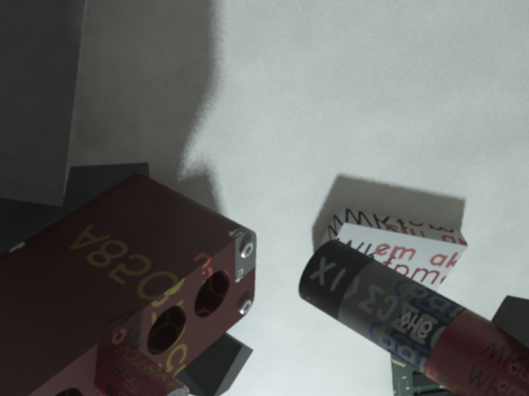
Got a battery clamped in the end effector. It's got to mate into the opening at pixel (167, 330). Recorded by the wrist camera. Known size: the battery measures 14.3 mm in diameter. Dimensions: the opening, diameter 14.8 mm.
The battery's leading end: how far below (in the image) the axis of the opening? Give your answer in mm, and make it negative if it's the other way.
-30.4

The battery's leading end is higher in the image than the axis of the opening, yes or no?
yes

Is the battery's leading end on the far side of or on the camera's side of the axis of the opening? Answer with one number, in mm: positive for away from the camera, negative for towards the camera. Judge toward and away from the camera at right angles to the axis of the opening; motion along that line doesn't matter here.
-19.2

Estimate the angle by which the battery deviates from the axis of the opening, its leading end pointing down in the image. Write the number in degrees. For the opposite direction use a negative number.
-2

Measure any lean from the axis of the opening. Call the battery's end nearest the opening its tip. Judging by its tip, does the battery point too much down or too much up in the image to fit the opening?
up
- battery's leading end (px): (318, 268)
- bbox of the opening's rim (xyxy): [146, 305, 186, 354]
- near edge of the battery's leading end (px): (308, 258)
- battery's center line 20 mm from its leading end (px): (405, 318)
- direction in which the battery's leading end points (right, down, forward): [-0.67, -0.45, 0.59]
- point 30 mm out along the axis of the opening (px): (257, 392)

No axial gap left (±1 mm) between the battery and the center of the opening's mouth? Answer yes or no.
no
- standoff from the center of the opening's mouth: 34.9 mm
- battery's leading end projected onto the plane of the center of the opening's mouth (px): (195, 204)
